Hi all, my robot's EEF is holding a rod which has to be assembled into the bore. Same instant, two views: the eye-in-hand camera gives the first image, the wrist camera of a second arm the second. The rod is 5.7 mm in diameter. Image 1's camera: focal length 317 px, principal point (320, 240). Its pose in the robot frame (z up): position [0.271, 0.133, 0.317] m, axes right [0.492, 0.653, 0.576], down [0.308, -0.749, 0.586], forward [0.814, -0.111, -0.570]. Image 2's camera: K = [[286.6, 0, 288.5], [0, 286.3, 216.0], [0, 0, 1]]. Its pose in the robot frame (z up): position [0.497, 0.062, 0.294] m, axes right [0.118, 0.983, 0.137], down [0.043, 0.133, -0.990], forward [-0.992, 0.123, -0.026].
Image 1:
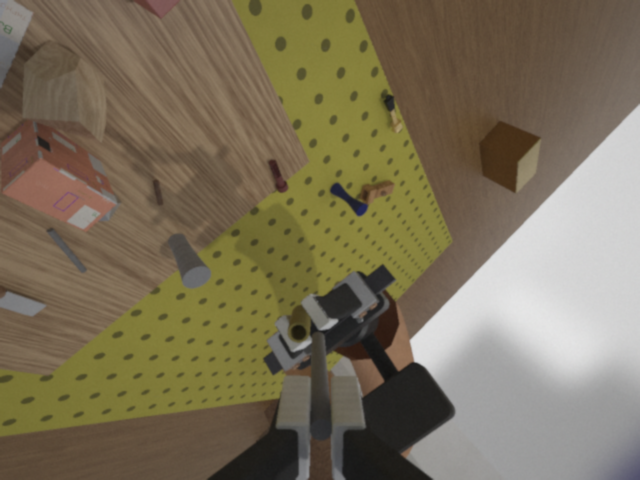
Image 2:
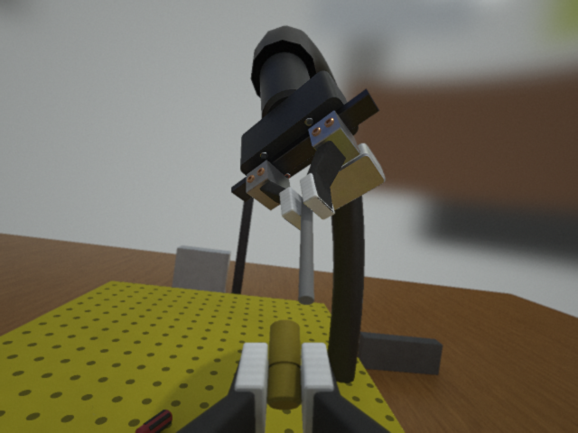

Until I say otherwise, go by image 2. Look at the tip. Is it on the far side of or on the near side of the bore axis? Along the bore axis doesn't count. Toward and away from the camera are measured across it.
Near side
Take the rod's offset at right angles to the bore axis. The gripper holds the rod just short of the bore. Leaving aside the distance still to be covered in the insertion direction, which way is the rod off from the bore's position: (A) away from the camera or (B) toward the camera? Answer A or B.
B
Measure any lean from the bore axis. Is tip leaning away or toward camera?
toward
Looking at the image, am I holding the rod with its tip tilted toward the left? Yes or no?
Yes
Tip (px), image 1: (318, 338)
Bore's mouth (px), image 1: (298, 332)
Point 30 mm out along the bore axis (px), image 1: (292, 367)
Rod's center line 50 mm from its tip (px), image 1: (320, 407)
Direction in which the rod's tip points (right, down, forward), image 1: [-0.02, -0.08, 1.00]
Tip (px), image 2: (306, 300)
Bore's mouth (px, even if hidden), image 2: (284, 326)
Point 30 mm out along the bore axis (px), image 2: (285, 259)
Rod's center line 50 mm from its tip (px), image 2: (306, 211)
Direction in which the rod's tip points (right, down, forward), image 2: [-0.05, 0.65, -0.76]
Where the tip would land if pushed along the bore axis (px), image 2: (307, 319)
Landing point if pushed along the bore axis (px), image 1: (318, 331)
